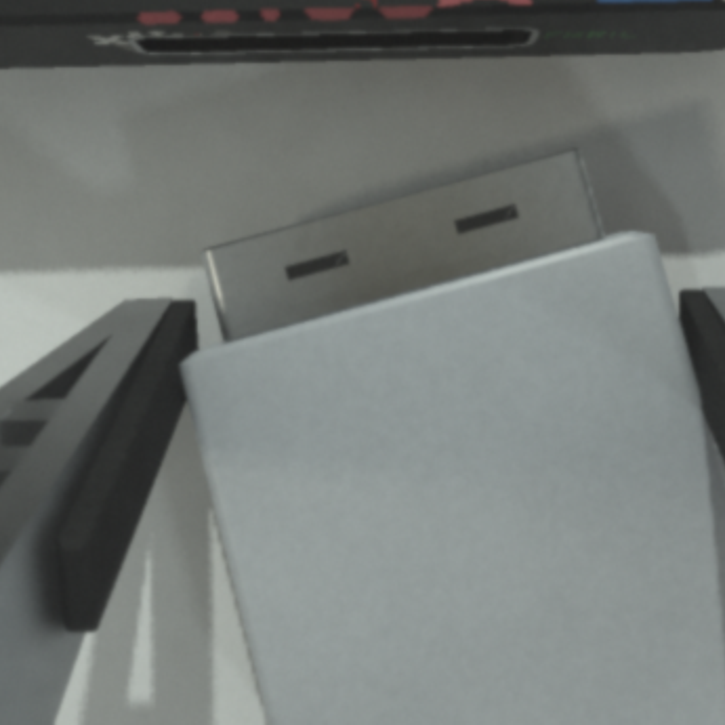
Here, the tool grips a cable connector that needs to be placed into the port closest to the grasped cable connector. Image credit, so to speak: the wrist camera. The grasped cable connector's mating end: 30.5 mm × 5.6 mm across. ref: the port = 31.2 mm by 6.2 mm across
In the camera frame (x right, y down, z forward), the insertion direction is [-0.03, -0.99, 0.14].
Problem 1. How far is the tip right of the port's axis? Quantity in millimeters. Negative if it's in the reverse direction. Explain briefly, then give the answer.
Tip at [390, 198], port at [335, 41]
Gap along the axis ≈ 12.6 mm
Pushed straight in, it lands at [387, 42]
Its miss has a component of 51.9 px right
Scale that way ≈ 12.5 px/mm
Offset = 51.9 / 12.5 = 4.2 mm
So: 4.2

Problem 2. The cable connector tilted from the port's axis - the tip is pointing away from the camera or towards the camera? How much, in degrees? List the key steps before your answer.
If it were straight, the cable connector would be seen about 85° from end-on
It's seen about 88° from end-on
Its tail end leans 88 - 85 = 3° away from the camera, so its tip points towards the camera
So: 3 degrees towards

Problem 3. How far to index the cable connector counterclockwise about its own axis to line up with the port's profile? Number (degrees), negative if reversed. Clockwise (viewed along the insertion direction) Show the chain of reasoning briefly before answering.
Across its tip, its midline runs from [203, 249] to [577, 147]
Matched to the port, that would run from [203, 249] to [576, 148]
So it's rolled about 1° counterclockwise
So: -1

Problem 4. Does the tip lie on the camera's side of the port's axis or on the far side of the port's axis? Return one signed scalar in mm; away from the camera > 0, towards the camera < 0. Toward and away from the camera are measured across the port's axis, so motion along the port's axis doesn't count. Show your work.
Tip at [390, 198], port at [335, 41]
Gap along the axis ≈ 12.6 mm
Pushed straight in, it lands at [387, 42]
Its miss has a component of 1.6 px away from the camera
Scale that way ≈ 2.54 px/mm
Offset = 1.6 / 2.54 = 0.6 mm
So: 0.6

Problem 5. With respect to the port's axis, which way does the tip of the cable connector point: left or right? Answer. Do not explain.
Left

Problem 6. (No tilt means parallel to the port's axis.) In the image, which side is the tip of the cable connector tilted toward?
Left
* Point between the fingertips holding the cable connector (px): [437, 326]
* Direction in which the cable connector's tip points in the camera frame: [-0.26, -0.96, 0.09]
